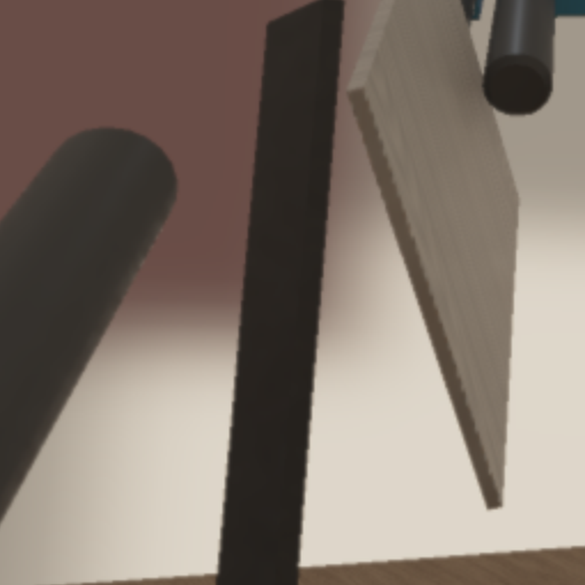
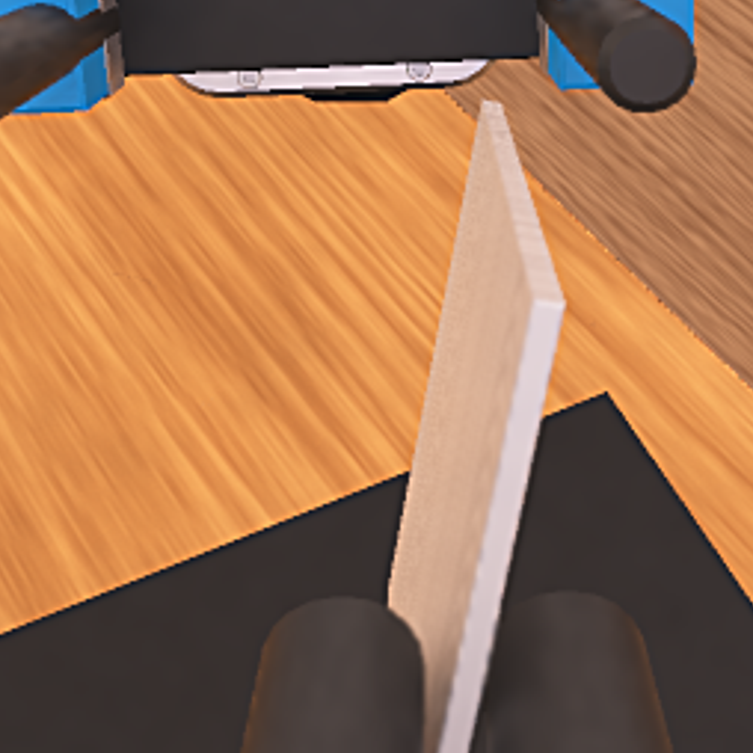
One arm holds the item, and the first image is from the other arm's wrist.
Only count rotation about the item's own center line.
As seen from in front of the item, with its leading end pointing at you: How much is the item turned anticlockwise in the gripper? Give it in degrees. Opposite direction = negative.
+12
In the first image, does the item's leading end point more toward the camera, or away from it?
Toward
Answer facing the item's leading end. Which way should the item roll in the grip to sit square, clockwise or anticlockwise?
Clockwise
